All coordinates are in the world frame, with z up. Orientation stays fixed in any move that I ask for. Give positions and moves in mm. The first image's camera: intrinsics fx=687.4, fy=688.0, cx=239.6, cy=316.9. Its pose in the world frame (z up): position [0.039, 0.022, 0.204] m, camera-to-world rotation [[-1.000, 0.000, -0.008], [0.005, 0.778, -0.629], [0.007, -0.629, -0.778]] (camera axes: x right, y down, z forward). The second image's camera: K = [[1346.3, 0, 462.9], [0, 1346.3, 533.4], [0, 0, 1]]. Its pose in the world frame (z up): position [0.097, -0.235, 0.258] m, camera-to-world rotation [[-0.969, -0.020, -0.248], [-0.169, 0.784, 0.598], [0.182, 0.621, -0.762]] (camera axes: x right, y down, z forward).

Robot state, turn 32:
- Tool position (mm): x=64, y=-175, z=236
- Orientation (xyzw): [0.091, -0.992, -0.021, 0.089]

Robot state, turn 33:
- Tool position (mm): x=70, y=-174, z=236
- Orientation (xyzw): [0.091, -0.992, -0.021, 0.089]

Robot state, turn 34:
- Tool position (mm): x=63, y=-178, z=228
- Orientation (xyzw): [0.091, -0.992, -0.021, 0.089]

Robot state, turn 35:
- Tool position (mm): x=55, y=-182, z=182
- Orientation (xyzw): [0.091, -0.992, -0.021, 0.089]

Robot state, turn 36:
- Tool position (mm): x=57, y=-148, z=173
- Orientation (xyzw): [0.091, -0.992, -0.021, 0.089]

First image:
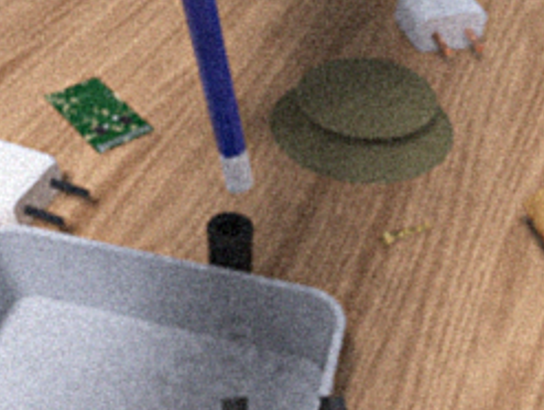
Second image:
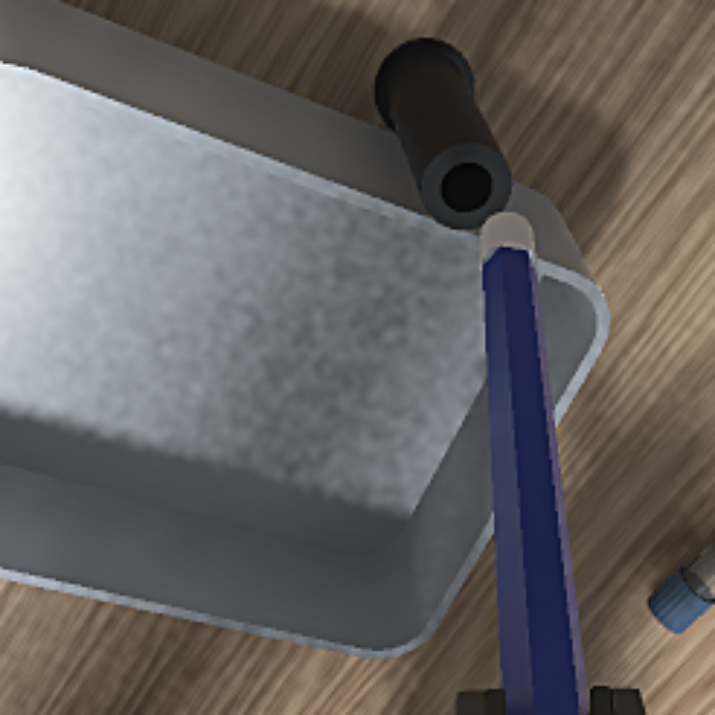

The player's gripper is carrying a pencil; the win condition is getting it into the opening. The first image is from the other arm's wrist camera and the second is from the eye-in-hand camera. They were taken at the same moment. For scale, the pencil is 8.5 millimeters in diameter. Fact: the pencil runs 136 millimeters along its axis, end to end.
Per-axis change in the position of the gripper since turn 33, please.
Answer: x=-13, y=26, z=-63
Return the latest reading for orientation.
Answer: [0.091, -0.992, -0.021, 0.089]
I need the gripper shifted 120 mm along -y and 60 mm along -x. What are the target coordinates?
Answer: x=-3, y=-268, z=173
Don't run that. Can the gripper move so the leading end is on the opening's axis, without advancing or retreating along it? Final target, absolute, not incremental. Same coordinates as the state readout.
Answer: x=60, y=-148, z=173
